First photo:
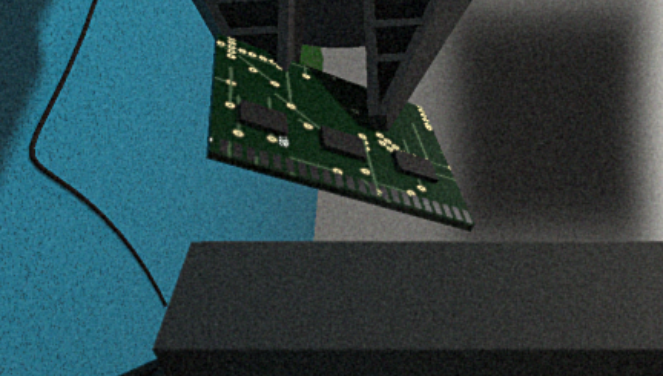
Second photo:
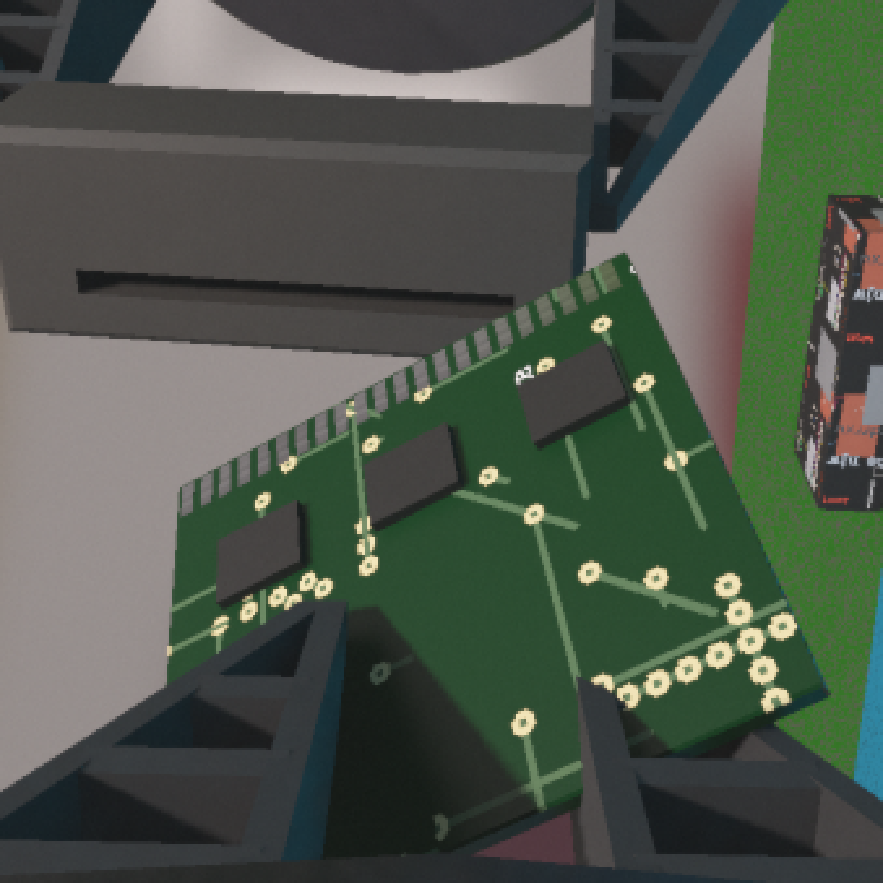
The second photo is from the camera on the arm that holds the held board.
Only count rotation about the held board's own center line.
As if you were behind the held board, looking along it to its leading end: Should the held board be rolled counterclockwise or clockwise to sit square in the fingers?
Clockwise
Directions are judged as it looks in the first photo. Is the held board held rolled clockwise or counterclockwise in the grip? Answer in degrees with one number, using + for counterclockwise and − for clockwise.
-30
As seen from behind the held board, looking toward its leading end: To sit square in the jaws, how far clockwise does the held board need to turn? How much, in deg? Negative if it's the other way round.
30
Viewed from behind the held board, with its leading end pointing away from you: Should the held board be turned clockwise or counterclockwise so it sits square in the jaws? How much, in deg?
Clockwise, 30 deg
